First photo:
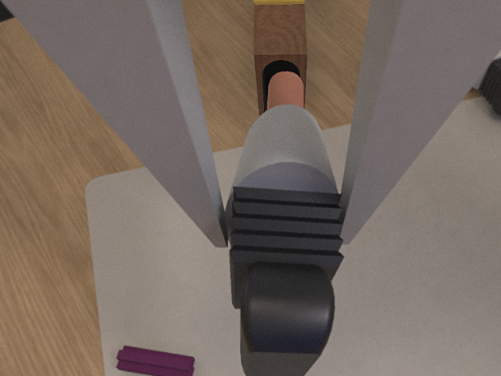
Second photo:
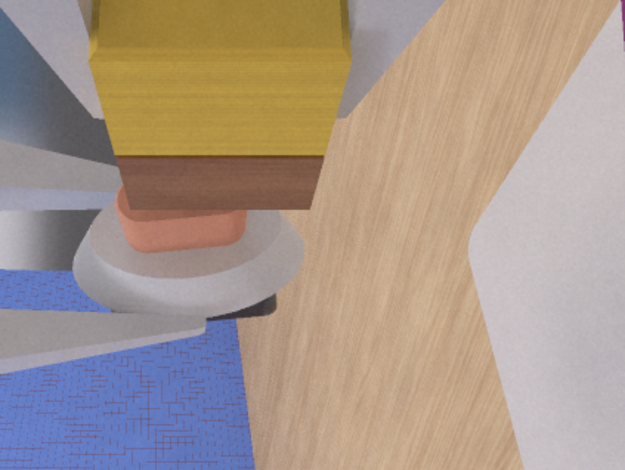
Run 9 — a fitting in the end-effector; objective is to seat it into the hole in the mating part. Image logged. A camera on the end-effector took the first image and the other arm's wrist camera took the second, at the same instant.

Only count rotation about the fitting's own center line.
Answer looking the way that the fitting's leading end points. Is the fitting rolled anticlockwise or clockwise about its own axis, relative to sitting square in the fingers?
clockwise
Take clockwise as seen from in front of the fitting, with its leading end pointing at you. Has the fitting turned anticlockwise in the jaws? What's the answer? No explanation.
yes
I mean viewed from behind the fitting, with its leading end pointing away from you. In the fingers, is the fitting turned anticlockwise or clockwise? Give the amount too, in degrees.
6° clockwise
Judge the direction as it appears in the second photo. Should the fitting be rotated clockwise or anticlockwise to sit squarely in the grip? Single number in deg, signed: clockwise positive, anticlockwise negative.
6
